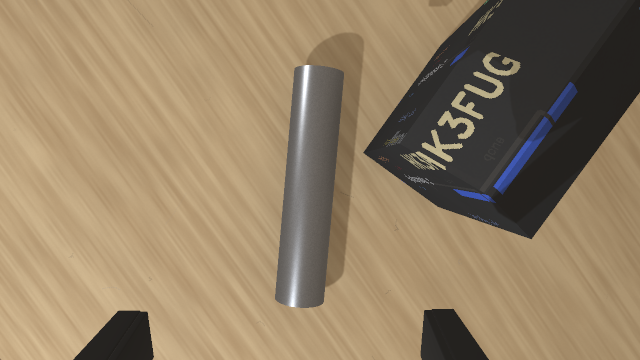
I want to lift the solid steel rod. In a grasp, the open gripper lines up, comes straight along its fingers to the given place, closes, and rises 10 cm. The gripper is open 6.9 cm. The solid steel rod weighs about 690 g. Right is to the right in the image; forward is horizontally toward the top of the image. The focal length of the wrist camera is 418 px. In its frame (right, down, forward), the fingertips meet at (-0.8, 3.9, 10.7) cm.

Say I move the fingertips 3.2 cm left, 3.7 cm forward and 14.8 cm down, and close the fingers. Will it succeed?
No

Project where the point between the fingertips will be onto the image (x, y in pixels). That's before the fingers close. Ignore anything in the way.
(251, 175)

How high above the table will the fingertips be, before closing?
0.6 cm

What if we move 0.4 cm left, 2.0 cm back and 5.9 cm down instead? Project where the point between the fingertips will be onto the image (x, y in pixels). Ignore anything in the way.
(286, 322)

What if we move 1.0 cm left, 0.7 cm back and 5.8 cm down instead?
(272, 291)

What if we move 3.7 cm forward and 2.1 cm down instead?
(291, 185)

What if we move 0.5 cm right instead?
(305, 333)

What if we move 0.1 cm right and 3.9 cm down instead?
(297, 287)

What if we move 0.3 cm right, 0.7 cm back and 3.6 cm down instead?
(303, 311)
